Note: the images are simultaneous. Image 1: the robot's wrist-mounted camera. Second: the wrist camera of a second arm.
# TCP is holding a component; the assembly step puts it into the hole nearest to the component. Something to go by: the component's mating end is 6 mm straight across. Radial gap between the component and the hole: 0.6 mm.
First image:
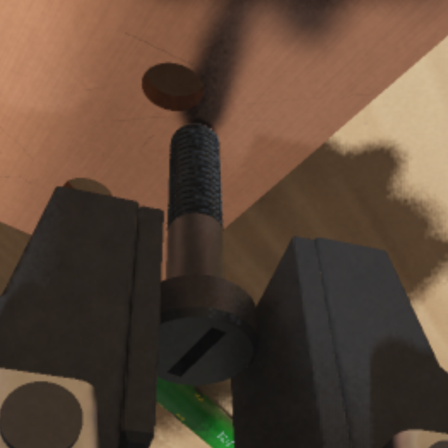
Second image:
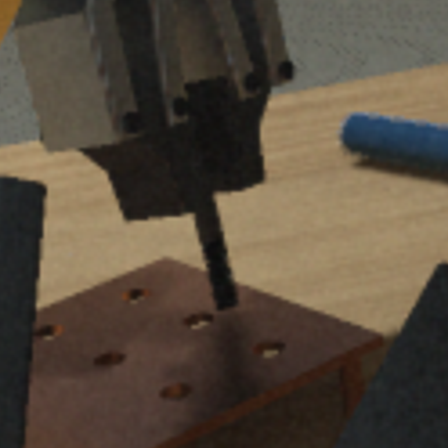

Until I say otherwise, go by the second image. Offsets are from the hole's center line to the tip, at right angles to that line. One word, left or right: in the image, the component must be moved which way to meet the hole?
left
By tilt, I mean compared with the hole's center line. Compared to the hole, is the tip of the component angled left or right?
Right.
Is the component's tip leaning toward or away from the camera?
It's leaning toward the camera.
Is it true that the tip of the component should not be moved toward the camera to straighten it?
Yes
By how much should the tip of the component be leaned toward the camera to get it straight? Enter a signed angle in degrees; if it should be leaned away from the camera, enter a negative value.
-11°
